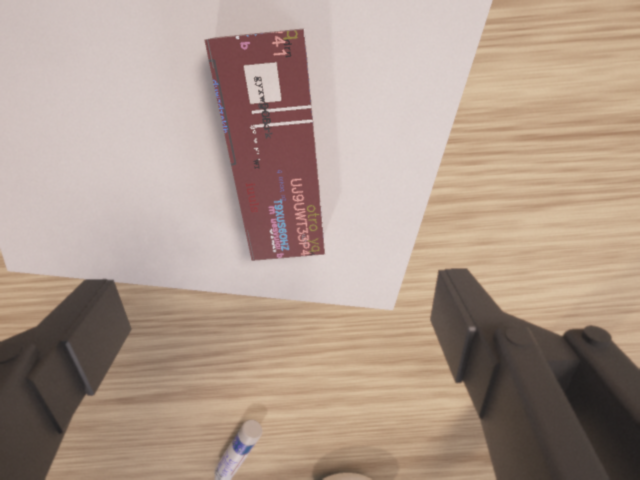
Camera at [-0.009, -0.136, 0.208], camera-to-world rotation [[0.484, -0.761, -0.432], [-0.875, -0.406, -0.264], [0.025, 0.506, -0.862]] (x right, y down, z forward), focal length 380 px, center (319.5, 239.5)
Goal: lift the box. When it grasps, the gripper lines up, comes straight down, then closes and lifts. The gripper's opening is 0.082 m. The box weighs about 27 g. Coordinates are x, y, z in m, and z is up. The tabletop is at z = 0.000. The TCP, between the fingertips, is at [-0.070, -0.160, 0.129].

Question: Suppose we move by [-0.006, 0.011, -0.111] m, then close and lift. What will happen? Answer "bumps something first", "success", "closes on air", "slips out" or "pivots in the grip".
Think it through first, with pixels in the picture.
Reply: Open fingertips: [189, 164] and [348, 160]
Their height above the table: 0.018 m
Way in: clear.
The fingers overlap it by 0.004 m from their tips.
Width at the pads: 0.043 m
Once gripped, the pads press on it head-on.
Weight: about 27 g
Center of mass: [275, 156], 0.001 m horizontally from the middle of where it's gripped
The pads can hold that.
Answer: success

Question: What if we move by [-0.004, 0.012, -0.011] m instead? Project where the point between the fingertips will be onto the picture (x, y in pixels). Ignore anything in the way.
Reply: [237, 268]

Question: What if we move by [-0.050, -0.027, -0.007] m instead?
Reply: [288, 412]

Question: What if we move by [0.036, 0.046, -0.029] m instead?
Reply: [184, 66]

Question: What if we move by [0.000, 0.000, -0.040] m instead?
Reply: [286, 228]

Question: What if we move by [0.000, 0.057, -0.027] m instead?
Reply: [106, 167]

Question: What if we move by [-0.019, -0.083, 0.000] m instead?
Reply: [473, 425]

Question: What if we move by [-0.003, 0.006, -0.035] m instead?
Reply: [266, 232]

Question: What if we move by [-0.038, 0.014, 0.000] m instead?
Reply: [182, 371]
